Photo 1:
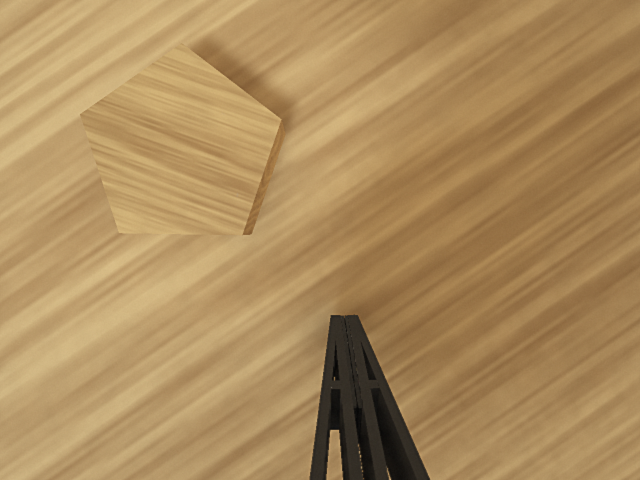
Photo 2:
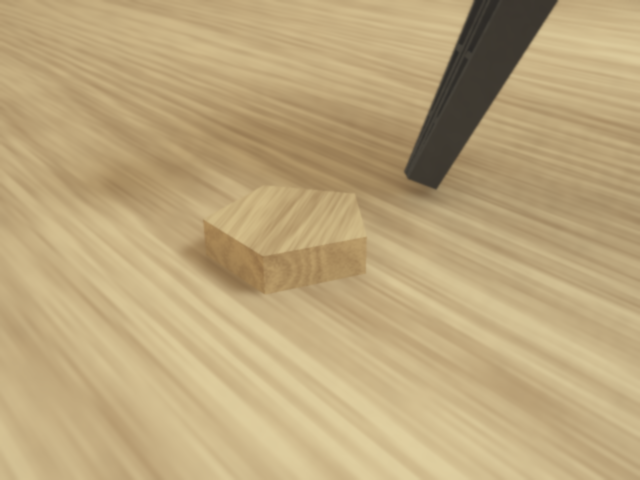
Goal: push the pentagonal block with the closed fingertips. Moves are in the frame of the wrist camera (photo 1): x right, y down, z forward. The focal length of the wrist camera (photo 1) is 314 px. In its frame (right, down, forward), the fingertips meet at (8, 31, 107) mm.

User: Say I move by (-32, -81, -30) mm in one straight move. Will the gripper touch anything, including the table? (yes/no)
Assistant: no

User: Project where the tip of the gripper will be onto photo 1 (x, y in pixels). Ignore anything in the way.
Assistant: (223, 39)

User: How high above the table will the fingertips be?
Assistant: 32 mm

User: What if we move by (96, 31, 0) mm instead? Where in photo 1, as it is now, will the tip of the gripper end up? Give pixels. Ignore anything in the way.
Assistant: (625, 422)

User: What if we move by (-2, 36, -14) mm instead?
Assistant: (339, 466)
